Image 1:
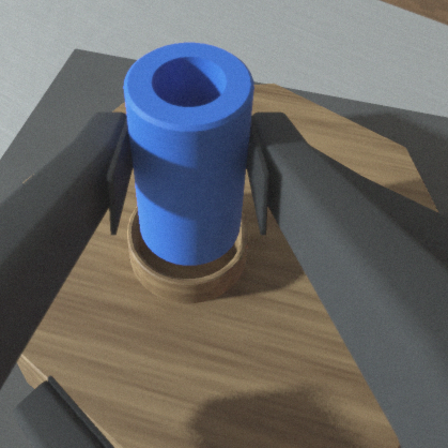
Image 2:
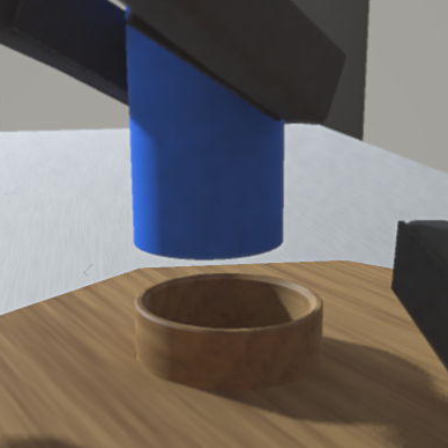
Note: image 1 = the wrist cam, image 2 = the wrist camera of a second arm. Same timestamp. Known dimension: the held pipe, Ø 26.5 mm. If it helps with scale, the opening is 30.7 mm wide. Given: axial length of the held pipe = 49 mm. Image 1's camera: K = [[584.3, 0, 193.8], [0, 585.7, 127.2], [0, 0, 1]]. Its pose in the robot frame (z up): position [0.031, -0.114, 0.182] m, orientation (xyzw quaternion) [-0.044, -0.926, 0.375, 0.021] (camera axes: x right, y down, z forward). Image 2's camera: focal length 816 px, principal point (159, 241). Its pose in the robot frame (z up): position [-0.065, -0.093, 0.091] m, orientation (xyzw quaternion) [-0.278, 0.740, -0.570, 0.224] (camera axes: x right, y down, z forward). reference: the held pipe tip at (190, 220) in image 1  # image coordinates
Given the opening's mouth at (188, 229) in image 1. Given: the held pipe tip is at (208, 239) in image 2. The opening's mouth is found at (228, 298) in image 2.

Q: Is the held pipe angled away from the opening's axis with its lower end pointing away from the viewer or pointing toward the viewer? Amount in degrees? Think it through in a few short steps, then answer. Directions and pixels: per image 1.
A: Lower end at (190, 220)
30 mm back along its center line: (189, 144)
If it were straight, that would be at (190, 143)
The difference has a component of 1.1 px toward the viewer
At about 3.26 px/mm, that's 1.1 / 3.26 = 0.3 mm
Its back end leans asin(0.3 / 30) = 1° that way, so its lower end points away from the viewer
Answer: Away, 1°

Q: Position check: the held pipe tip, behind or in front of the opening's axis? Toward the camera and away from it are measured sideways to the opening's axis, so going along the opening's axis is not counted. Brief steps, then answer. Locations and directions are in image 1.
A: Image 1: lower end at (190, 220), opening at (188, 229)
Image 2: lower end at (208, 239), opening at (228, 298)
Let g be the gap along the axis, d the offset away from image 1's camera, and s the offset to the right in image 1
s ≈ 0.5 mm
In image 1 it looks 2.1 mm out along the axis: 0.56 g + 0.83 d = 2.1
In image 2 it looks 10.3 mm out along the axis: 0.95 g + 0.23 d - 0.21 s = 10.3
Solving: g = 12.4 mm, d = -5.8 mm
Answer: In front
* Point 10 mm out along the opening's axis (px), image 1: (188, 208)
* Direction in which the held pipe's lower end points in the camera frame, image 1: [0.00, 0.69, 0.73]
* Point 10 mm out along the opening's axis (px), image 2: (228, 246)
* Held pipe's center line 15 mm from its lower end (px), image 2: (207, 155)
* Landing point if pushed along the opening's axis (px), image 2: (208, 306)
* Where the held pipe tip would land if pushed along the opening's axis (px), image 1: (190, 247)
